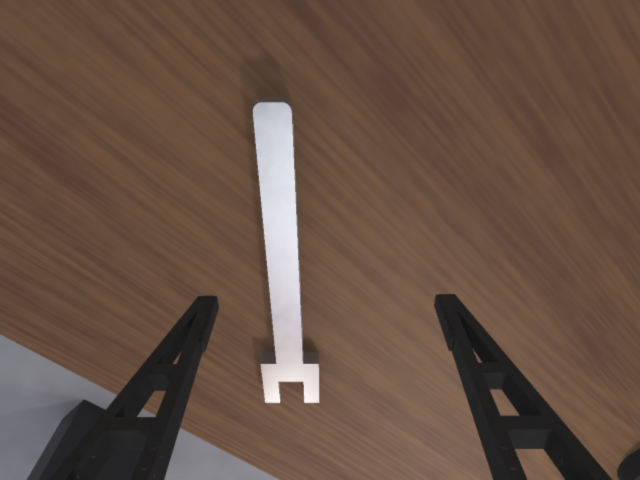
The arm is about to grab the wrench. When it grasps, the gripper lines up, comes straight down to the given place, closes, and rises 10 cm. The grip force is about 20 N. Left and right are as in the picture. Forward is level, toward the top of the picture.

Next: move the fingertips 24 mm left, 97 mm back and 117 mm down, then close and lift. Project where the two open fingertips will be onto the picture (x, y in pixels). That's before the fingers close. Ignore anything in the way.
[238, 296] and [335, 295]

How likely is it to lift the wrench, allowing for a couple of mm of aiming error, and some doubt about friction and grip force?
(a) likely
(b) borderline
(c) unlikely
a

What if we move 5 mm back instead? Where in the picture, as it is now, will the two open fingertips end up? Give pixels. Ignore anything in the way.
[220, 314] and [432, 313]
